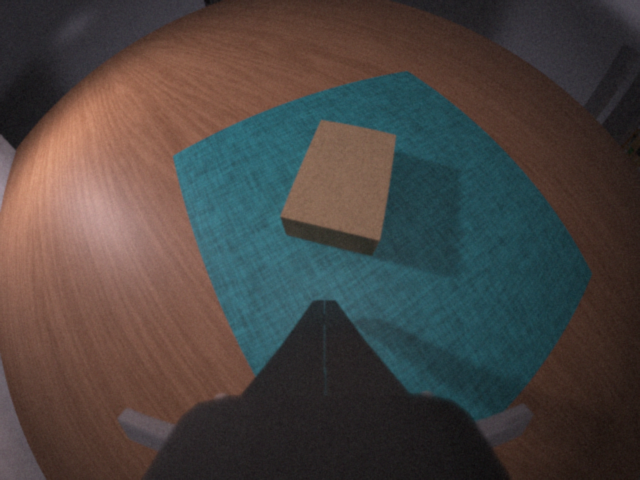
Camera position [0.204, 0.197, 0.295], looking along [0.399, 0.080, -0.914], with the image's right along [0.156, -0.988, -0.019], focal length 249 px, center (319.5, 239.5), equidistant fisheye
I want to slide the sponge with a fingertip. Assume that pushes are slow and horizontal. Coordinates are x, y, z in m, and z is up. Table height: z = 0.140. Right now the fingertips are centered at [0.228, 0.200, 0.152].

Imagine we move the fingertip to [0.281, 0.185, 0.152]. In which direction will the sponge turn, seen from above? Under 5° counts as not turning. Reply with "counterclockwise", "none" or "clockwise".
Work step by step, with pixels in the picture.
The push goes from [324, 302] to [359, 224].
In the picture, it goes mostly up.
The center of mass is at [345, 180].
The push's line passes right of the center of mass.
Pushing up, right of the center of mass, turns it counterclockwise.
Answer: counterclockwise
